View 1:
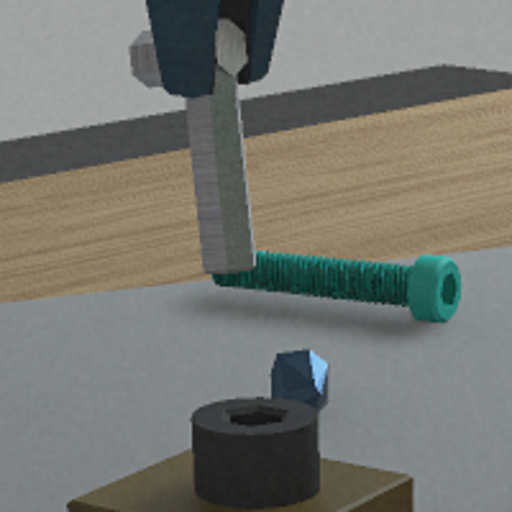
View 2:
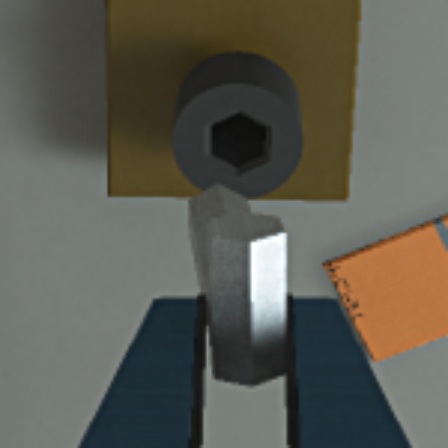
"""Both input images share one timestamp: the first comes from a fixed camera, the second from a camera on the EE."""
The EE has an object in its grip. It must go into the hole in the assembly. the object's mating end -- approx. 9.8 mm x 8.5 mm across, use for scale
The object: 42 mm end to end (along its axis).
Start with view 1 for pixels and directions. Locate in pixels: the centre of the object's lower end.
(230, 271)
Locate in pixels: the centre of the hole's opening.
(254, 415)
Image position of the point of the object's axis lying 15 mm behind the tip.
(220, 181)
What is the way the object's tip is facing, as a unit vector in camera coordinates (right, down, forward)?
[0.10, 0.99, -0.03]
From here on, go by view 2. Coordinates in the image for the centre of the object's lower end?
(217, 213)
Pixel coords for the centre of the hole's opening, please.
(237, 143)
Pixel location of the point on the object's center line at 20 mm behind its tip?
(232, 270)
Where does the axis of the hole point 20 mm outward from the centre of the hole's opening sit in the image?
(237, 206)
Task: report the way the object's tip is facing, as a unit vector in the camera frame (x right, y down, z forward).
[-0.11, -0.25, 0.96]
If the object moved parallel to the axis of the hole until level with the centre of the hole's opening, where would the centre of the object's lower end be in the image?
(220, 133)
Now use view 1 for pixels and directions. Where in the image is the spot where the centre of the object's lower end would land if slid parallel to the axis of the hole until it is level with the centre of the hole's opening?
(236, 418)
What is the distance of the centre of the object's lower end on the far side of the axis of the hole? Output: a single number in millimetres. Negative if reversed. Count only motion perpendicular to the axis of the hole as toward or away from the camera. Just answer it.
-1
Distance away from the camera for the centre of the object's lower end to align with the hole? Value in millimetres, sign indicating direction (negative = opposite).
1
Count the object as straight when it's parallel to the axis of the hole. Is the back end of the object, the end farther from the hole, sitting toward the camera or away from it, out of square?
Away from it
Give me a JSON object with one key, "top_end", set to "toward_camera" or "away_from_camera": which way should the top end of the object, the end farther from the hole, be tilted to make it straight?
{"top_end": "toward_camera"}
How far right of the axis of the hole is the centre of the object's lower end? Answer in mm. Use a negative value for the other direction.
-3
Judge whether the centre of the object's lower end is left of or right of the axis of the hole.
Left
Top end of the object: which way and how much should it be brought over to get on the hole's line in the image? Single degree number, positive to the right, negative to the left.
3.8°
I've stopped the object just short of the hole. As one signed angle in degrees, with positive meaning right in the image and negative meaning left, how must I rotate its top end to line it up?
3.8°
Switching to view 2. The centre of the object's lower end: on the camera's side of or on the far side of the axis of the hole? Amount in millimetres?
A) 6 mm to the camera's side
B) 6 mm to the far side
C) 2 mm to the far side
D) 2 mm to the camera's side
D
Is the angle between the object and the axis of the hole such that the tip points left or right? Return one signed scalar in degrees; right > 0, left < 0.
-6.2
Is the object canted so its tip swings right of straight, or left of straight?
Left
